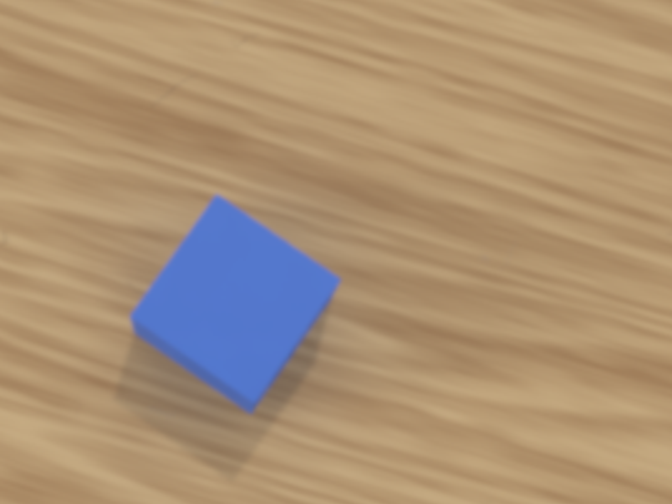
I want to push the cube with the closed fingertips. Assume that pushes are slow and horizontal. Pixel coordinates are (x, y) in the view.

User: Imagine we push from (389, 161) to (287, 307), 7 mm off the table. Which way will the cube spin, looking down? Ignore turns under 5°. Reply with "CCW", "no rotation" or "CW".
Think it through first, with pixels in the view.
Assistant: In the view, it goes mostly down.
The center of mass is at (234, 307).
The push's line passes right of the center of mass.
Pushing down, right of the center of mass, turns it clockwise.
Answer: CW
